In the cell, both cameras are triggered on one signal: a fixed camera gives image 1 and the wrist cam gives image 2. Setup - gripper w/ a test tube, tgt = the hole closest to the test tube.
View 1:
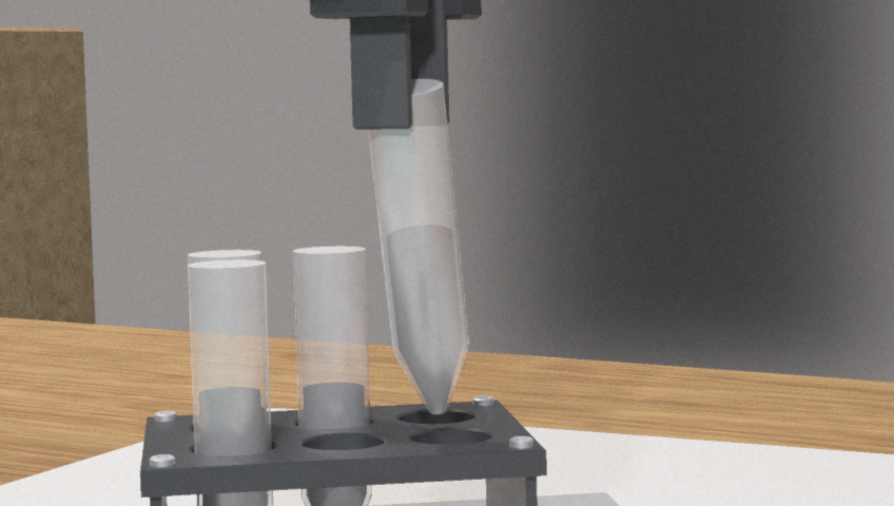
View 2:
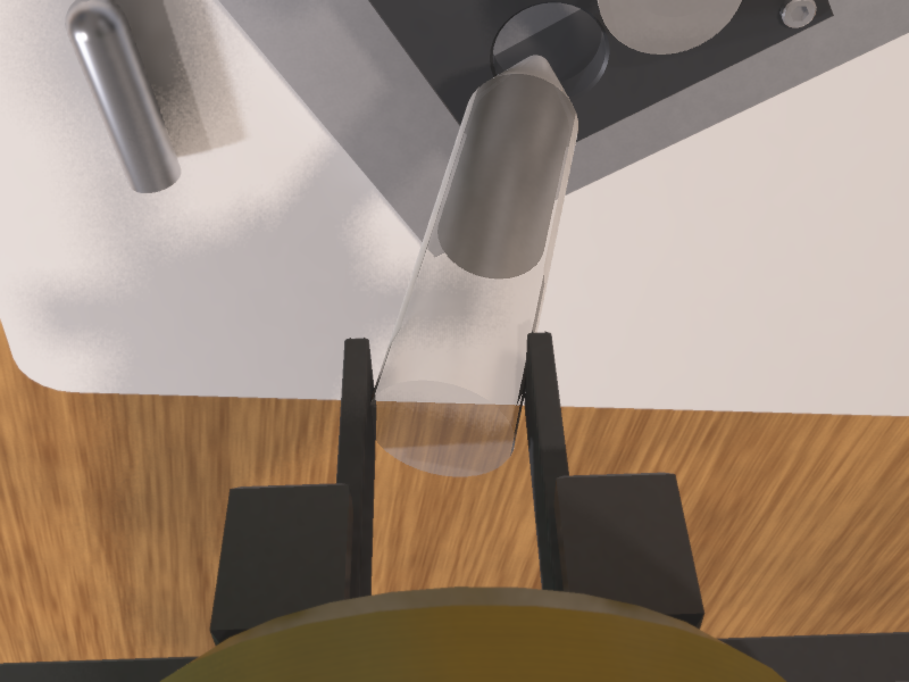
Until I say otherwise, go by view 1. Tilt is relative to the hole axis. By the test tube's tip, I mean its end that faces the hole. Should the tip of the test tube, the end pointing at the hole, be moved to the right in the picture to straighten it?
No
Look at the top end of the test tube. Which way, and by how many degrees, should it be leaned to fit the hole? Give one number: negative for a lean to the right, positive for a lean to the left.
-4°
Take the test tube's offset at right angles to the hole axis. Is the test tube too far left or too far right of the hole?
left
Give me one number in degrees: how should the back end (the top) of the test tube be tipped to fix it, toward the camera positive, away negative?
-12°
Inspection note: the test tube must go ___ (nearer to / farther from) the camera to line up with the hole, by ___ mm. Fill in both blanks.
Farther from, 2.1 mm
